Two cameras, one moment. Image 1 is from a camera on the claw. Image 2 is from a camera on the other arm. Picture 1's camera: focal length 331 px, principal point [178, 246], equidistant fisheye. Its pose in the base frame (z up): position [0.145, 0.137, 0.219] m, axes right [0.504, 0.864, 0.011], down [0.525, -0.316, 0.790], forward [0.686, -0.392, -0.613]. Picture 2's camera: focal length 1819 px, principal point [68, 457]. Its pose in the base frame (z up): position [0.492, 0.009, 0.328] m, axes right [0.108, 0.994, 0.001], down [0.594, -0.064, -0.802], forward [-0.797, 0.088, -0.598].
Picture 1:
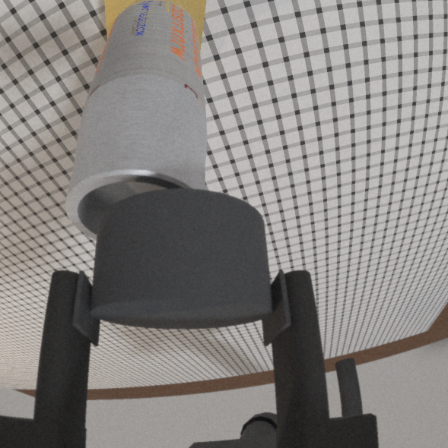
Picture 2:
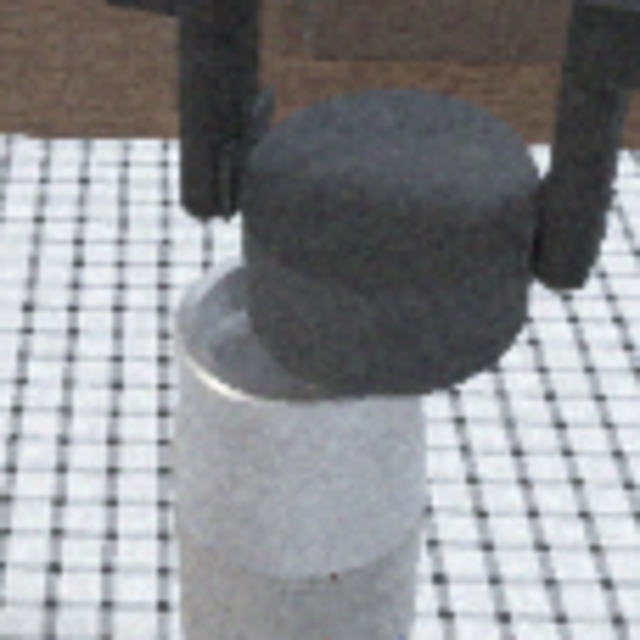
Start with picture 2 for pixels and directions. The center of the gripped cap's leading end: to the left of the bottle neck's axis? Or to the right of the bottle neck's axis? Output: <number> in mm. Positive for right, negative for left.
15.7
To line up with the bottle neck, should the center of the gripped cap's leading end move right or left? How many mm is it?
15.7 mm left
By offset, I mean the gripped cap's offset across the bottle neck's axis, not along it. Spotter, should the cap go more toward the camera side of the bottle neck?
No
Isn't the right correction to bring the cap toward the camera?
No
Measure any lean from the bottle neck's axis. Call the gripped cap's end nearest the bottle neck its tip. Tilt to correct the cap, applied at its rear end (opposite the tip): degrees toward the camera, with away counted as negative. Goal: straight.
-5°
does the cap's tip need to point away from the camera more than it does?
no
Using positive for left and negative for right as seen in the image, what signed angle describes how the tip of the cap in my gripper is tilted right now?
-2°
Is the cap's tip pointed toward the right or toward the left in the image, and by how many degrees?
Toward the right, 2°
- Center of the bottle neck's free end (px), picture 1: [135, 218]
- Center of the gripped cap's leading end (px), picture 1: [181, 231]
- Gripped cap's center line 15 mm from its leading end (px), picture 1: [181, 277]
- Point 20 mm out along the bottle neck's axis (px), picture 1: [131, 273]
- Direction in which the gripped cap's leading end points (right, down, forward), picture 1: [0.00, -0.93, 0.37]
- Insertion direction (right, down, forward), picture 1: [0.00, -0.89, 0.46]
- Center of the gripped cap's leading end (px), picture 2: [386, 294]
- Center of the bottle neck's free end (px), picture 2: [300, 318]
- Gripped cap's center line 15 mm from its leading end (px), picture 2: [387, 236]
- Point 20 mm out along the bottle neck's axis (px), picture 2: [301, 236]
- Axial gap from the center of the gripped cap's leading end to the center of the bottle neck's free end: 7.2 mm
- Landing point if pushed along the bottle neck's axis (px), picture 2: [384, 323]
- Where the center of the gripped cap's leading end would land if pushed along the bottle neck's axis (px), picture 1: [181, 212]
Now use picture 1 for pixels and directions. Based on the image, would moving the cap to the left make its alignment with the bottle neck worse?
No
